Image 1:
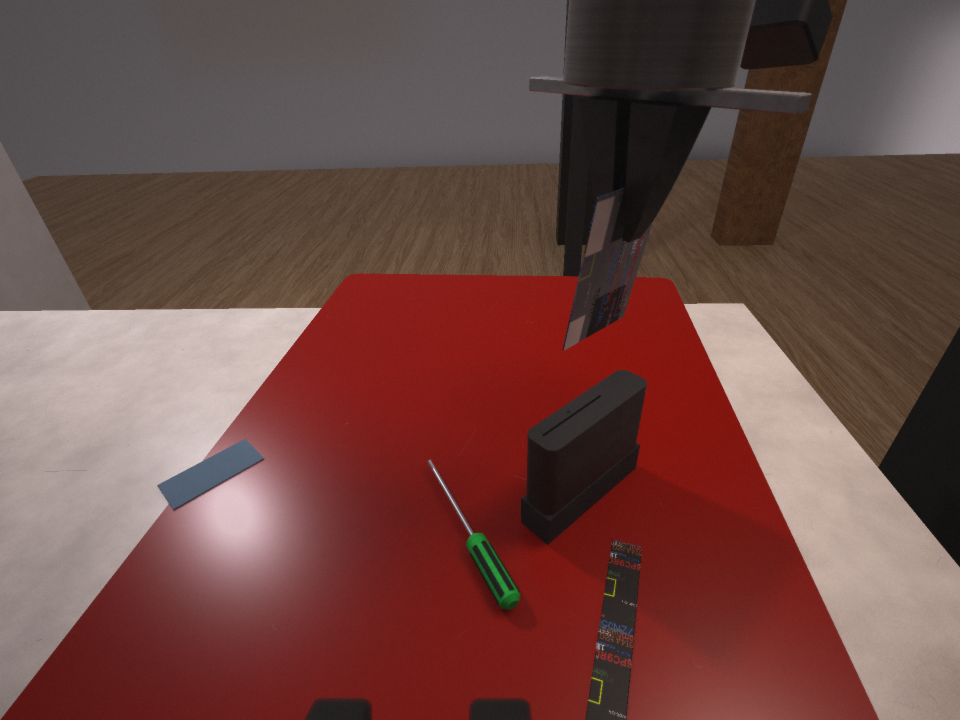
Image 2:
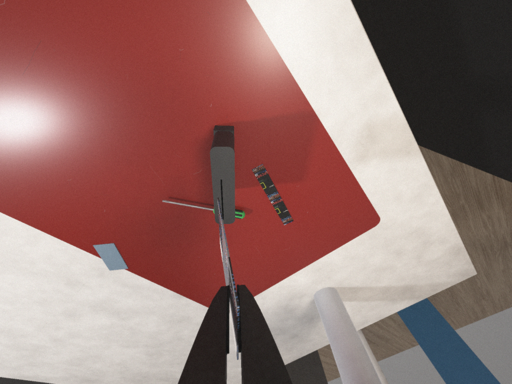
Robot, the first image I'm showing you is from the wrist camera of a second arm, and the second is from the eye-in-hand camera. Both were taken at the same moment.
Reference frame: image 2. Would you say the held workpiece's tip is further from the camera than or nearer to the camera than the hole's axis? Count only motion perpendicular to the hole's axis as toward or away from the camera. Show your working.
Image 2: tip at (219, 223), hole at (222, 200)
Image 1: tip at (594, 332), hole at (573, 414)
Let g be the gap along the axis, d the offset away from image 2's camera, and s the offset to the right in image 2
s ≈ -1.1 mm
In image 2 it looks 19.7 mm out along the axis: 0.57 g + 0.82 d = 19.7
In image 1 it looks 47.7 mm out along the axis: 0.77 g - 0.47 d - 0.44 s = 47.7
Solving: g = 53.3 mm, d = -13.1 mm
So: Nearer
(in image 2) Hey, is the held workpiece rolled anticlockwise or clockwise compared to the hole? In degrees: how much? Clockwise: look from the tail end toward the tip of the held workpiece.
0°
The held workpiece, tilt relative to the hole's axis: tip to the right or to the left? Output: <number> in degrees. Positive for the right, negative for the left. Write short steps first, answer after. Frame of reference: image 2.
Tip at (219, 223)
50 mm back along its center line: (227, 274)
If it were straight, that would be at (215, 276)
The difference has a component of 12.0 px to the right
At about 1.58 px/mm, that's 12.0 / 1.58 = 7.6 mm
Its tail end leans asin(7.6 / 50) = 9° that way, so its tip points to the left
So: -9
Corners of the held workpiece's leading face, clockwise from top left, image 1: (564, 349), (620, 317), (621, 317), (565, 350)
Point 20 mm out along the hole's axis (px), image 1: (575, 389)
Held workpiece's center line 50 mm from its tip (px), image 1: (615, 254)
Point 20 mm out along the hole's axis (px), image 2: (221, 211)
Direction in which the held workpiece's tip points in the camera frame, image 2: [-0.26, -0.50, 0.82]
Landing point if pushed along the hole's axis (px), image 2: (221, 190)
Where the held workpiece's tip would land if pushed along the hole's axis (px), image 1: (586, 405)
